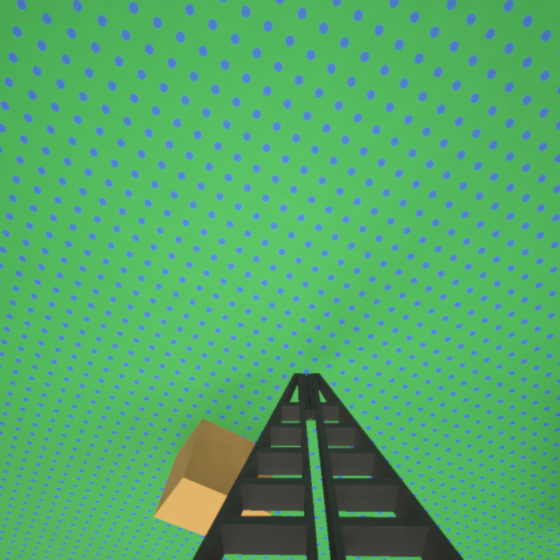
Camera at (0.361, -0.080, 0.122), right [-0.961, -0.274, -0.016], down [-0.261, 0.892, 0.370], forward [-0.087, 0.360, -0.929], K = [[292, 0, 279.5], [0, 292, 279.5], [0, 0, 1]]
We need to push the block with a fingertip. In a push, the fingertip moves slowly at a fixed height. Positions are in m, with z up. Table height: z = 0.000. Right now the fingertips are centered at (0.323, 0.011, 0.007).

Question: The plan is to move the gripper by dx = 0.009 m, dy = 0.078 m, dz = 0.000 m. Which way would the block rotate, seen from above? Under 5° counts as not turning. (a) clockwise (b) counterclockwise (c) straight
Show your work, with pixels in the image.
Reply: The push goes from (306, 377) to (251, 476).
In the image, it goes mostly down.
The center of mass is at (219, 480). Projected to the push's height, it's at (222, 463).
The push's line passes right of the center of mass.
Pushing down, right of the center of mass, turns it clockwise.
Answer: a
